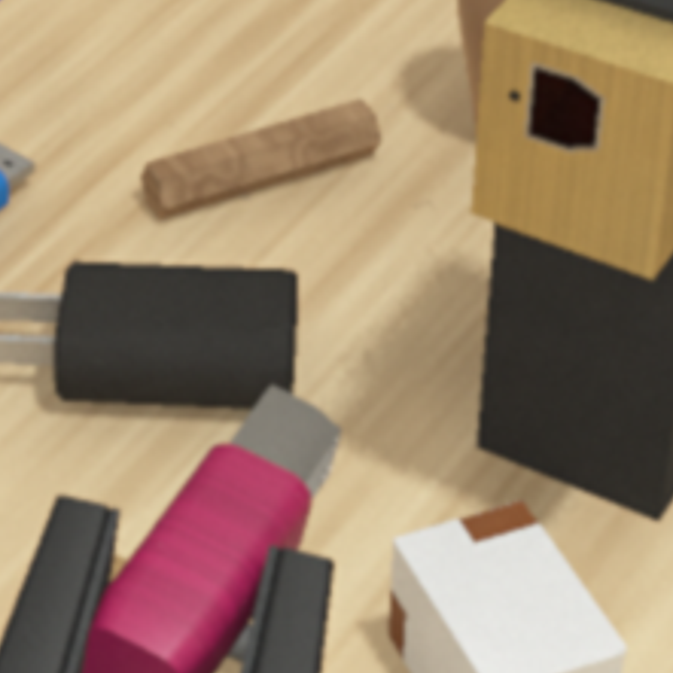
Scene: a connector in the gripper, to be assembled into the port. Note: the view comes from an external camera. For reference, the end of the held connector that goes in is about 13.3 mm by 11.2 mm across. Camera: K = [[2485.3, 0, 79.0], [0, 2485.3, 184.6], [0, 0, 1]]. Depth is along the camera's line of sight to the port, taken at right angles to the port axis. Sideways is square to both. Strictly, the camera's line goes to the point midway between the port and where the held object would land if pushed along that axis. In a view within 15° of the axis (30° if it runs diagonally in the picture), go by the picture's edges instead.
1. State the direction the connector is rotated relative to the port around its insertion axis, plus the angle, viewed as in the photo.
clockwise, 10°
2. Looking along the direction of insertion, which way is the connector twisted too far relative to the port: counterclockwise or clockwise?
clockwise
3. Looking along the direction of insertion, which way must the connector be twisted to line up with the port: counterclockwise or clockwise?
counterclockwise
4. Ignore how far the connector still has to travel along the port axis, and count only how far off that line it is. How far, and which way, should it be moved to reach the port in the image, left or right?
1 mm left
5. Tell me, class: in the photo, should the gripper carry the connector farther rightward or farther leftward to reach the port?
It should carry it farther leftward.
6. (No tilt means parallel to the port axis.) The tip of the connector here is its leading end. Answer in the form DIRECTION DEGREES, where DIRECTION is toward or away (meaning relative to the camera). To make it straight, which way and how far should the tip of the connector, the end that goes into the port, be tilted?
toward 4
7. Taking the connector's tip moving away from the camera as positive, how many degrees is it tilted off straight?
4°
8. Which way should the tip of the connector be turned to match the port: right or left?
Right
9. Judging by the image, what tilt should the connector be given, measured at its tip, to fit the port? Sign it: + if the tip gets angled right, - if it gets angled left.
4°
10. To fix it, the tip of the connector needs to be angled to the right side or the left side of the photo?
It needs to be angled to the right side.
